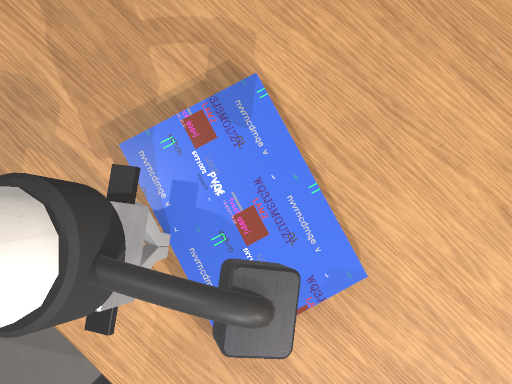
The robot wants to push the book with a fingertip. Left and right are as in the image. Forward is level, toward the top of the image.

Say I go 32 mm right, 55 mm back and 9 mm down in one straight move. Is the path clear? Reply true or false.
false
